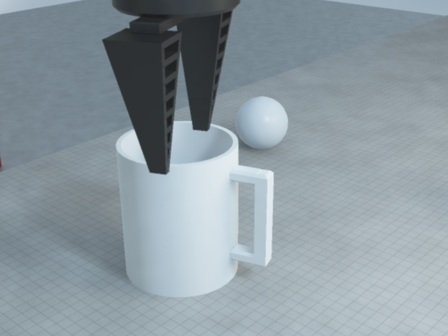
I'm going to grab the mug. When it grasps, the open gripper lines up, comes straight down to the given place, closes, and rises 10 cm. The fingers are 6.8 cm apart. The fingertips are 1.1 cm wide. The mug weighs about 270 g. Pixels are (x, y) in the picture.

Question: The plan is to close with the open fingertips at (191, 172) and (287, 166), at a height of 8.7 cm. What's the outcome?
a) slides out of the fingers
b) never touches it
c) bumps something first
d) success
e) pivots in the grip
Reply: e
